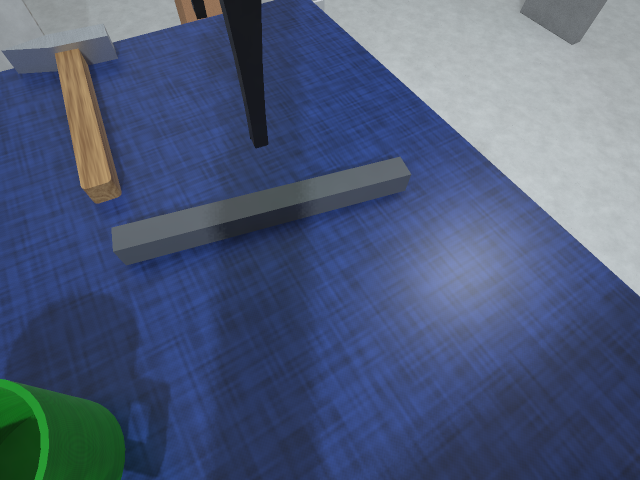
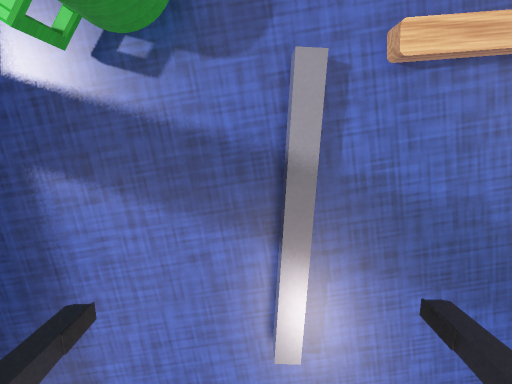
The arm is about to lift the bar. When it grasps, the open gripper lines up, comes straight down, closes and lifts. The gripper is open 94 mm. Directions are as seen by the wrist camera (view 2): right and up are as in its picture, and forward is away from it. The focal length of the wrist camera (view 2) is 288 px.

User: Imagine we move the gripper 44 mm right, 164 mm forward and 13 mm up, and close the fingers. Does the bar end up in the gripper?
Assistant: Yes

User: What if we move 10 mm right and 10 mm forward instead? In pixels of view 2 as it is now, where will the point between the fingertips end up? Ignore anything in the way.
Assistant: (288, 296)

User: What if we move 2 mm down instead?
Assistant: (257, 315)

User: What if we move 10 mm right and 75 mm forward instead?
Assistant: (274, 253)

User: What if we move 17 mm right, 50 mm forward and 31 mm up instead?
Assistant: (293, 197)
